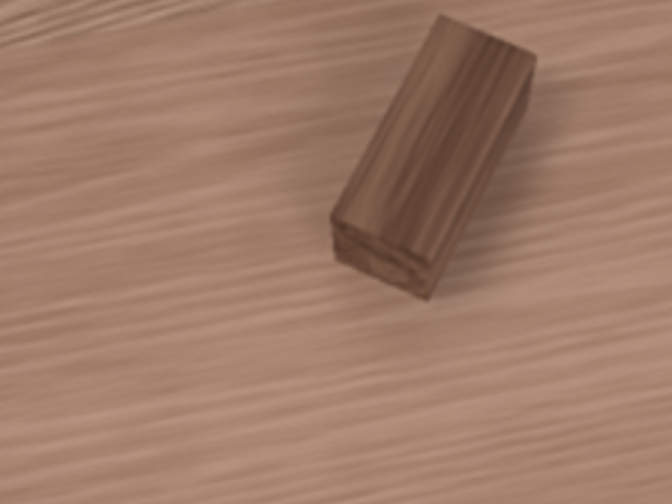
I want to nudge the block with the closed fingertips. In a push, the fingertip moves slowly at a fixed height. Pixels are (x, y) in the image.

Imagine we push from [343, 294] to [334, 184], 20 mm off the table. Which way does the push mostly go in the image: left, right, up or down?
up

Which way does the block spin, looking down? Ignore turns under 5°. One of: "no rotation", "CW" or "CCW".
CW
